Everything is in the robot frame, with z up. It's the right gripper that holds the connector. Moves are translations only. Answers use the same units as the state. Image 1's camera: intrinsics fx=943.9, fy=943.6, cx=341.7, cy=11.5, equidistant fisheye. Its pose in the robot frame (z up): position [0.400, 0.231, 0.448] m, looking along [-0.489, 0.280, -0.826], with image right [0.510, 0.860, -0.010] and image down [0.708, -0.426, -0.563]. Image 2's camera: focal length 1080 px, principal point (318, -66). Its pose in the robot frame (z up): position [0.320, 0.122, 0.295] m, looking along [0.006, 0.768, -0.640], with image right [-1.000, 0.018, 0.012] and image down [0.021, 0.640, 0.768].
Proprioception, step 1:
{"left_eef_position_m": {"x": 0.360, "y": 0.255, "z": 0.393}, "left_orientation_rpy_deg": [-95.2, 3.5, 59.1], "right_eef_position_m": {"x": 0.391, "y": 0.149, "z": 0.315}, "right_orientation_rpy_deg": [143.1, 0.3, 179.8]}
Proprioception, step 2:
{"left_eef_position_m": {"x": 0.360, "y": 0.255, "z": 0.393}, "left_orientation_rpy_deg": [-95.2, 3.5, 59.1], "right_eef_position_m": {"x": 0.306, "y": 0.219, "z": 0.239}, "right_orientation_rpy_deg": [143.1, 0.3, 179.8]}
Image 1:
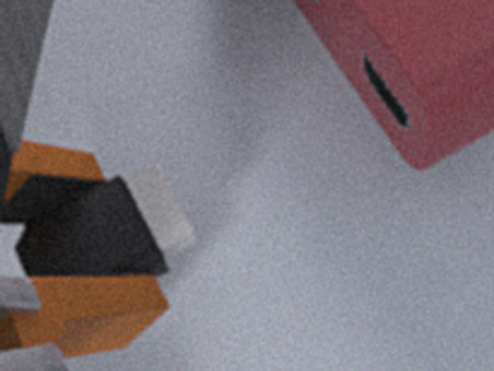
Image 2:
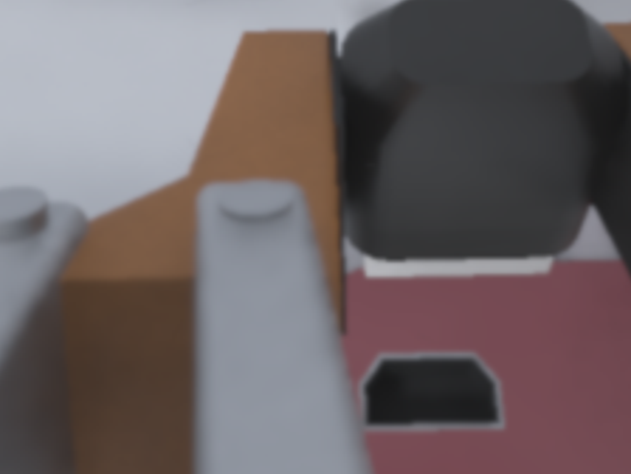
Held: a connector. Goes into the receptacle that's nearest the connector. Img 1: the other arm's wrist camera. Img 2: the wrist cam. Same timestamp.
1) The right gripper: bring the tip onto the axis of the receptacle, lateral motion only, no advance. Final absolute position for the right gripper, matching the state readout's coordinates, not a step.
{"x": 0.305, "y": 0.219, "z": 0.239}
